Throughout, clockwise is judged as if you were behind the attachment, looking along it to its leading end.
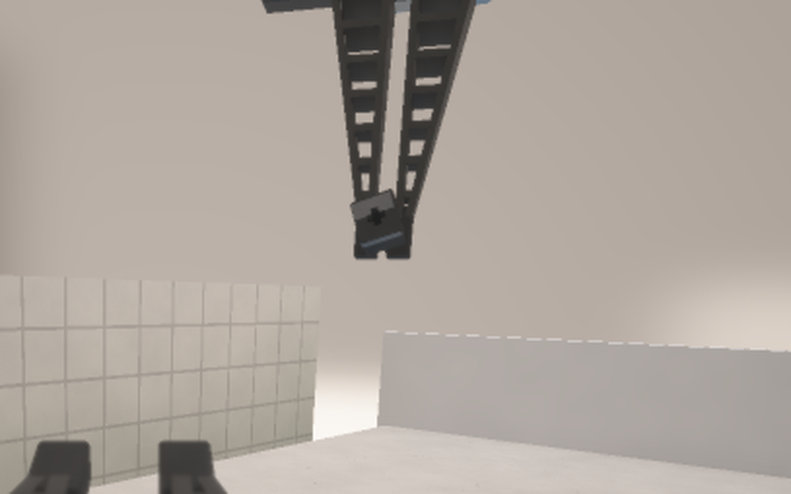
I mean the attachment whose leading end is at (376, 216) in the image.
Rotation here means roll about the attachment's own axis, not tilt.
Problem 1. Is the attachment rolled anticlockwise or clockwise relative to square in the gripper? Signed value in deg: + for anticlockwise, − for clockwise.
-19
